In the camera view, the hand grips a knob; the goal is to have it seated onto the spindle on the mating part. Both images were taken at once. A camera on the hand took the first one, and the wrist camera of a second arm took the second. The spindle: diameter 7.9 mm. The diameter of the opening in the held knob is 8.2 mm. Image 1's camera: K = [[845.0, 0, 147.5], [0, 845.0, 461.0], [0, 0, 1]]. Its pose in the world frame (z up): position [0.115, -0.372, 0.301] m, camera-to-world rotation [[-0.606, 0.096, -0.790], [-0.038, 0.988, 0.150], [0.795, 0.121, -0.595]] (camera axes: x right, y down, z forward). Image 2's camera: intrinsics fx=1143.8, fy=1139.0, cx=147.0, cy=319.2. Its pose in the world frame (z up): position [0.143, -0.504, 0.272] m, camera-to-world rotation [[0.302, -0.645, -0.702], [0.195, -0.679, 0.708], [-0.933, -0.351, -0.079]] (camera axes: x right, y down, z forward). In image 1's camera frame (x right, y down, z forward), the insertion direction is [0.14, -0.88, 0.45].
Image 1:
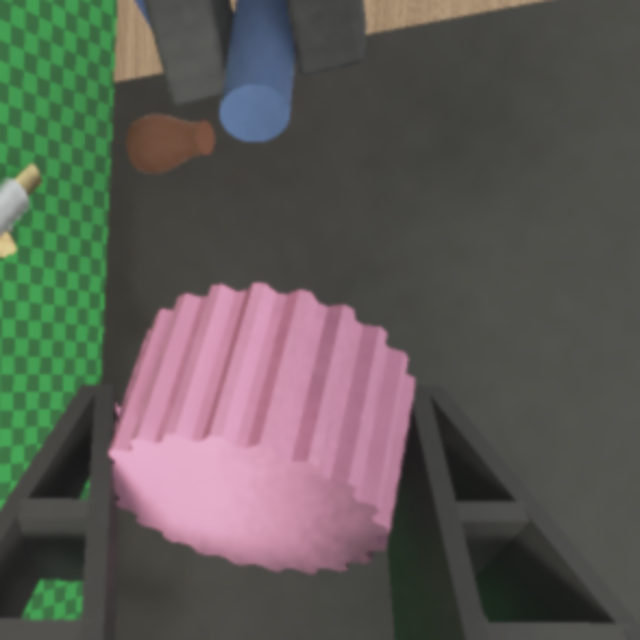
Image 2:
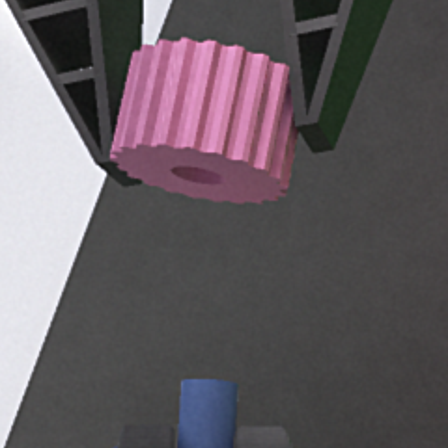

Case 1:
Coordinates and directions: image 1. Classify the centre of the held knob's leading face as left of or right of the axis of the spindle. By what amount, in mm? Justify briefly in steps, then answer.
Leading end at [275, 373], spindle at [254, 114]
Gap along the axis ≈ 31.7 mm
Pushed straight on, it lands at [295, 145]
Its miss has a component of 43.6 px right
Scale that way ≈ 8.76 px/mm
Offset = 43.6 / 8.76 = 5.0 mm
Answer: 5.0 mm right
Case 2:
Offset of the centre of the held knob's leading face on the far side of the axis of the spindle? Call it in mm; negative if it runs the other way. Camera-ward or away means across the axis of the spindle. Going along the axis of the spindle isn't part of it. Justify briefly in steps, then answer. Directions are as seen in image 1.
Image 1: leading end at [275, 373], spindle at [254, 114]
Image 2: leading end at [198, 175], spindle at [210, 383]
Let g be the gap along the axis, d the offset away from image 1's camera, and s the offset to the right in image 1
s ≈ 5.0 mm
In image 1 it looks 23.6 mm out along the axis: 0.65 g + 0.76 d - 0.03 s = 23.6
In image 2 it looks 30.7 mm out along the axis: 0.99 g - 0.13 d - 0.04 s = 30.7
Solving: g = 31.7 mm, d = 4.1 mm
Answer: 4.1
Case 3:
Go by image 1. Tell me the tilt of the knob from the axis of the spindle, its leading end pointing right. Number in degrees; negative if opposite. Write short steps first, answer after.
Leading end at [275, 373]
10 mm back along its center line: [253, 459]
If it were straight, that would be at [267, 461]
The difference has a component of 14.9 px left
At about 10.64 px/mm, that's 14.9 / 10.64 = 1.4 mm
Its tail end leans asin(1.4 / 10) = 8° that way, so its leading end points right
Answer: 8
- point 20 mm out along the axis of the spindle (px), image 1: [238, 250]
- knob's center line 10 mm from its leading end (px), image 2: [211, 112]
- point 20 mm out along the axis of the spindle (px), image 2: [218, 244]
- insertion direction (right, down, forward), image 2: [-0.07, 0.98, -0.19]
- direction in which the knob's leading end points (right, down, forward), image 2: [-0.20, 0.97, -0.14]
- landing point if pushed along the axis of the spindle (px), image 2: [183, 386]
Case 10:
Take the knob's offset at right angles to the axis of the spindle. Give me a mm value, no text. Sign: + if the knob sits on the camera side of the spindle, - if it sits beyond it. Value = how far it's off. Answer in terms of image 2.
-5.3
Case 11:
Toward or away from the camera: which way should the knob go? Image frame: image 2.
Toward the camera
